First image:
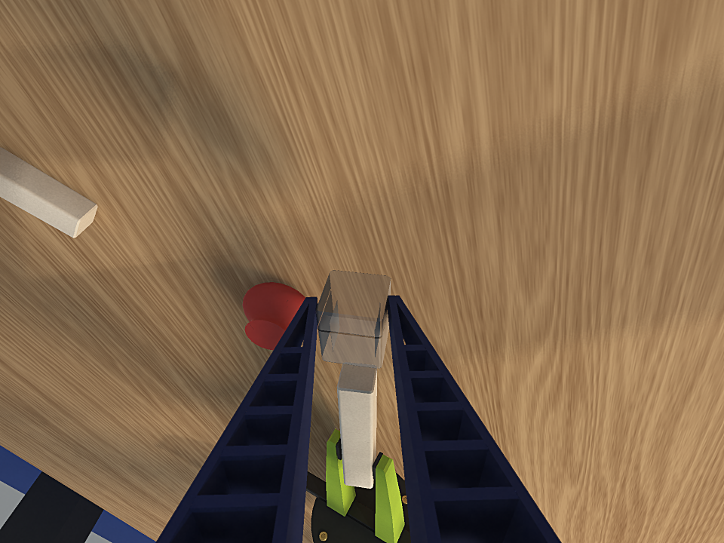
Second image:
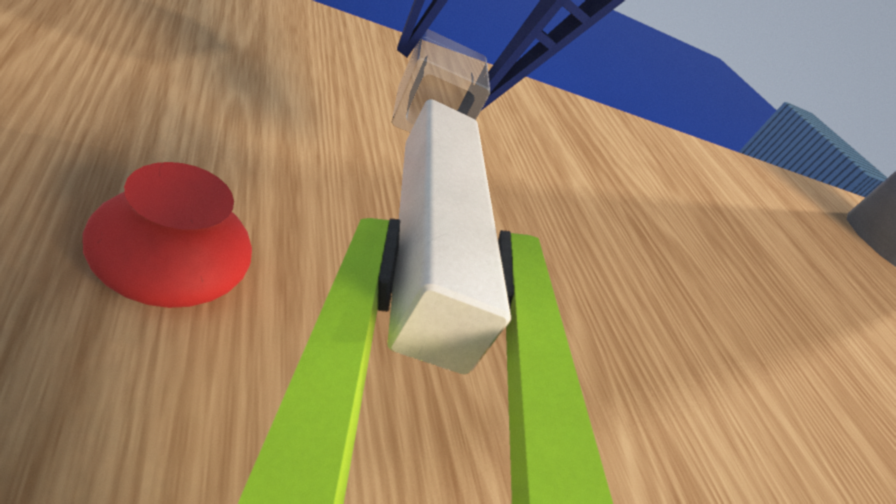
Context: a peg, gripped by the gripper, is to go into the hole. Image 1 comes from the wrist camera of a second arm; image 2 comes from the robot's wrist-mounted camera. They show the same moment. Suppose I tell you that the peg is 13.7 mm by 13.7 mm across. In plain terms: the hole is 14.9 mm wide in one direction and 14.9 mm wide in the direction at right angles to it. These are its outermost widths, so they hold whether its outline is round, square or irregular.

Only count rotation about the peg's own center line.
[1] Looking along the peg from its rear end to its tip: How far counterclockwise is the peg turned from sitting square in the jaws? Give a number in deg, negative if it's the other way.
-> -21

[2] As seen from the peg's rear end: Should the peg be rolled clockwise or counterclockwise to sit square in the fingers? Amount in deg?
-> counterclockwise, 21°

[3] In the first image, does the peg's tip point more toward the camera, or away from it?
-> toward

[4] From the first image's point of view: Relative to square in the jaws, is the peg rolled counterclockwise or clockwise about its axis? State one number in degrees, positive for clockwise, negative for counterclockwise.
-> -21
